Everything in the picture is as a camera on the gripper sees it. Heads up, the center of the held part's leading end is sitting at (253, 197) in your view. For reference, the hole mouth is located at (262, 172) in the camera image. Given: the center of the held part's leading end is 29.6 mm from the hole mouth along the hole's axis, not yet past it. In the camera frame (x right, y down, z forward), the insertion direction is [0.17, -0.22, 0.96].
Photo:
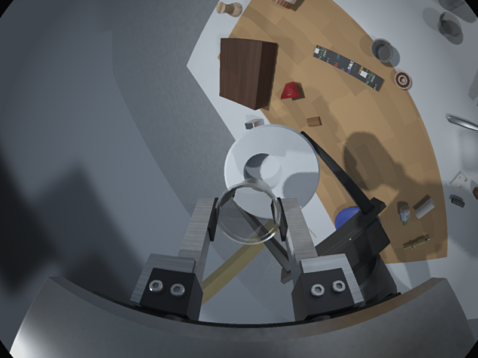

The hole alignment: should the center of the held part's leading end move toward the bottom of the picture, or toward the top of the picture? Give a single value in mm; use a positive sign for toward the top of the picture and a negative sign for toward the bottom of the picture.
+12

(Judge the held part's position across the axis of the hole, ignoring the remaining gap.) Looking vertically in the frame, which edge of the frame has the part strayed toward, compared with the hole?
The bottom edge

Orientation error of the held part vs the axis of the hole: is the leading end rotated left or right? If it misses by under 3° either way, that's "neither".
neither

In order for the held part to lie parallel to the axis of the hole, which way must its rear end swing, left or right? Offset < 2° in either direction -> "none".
none

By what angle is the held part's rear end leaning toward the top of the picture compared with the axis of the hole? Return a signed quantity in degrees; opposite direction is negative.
0
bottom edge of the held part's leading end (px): (252, 216)
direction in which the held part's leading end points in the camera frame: [0.17, -0.22, 0.96]
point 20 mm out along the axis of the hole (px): (261, 178)
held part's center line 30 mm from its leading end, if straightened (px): (247, 216)
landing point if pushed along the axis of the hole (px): (256, 186)
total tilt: 0°
